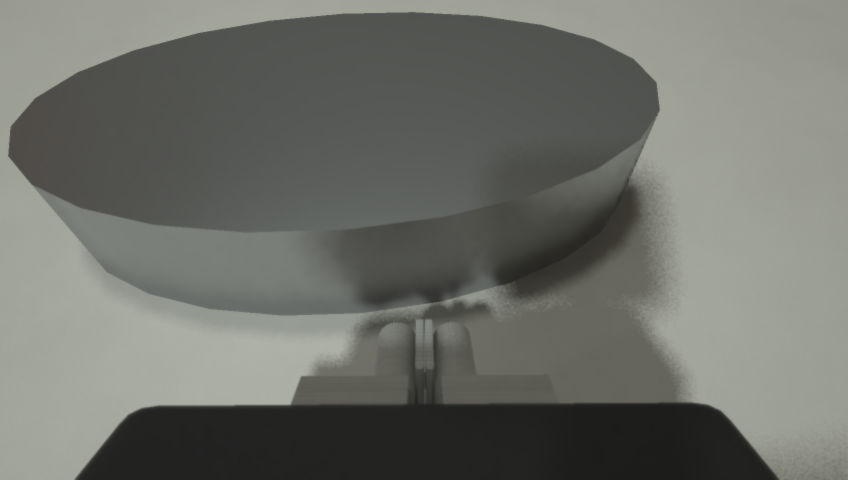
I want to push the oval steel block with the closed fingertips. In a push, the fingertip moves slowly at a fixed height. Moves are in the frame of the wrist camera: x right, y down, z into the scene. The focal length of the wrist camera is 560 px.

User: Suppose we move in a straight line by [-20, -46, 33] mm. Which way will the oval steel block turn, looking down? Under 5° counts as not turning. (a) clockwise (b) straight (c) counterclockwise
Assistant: b

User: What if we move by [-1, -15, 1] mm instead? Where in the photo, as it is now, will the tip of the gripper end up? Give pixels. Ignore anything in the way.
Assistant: [421, 295]
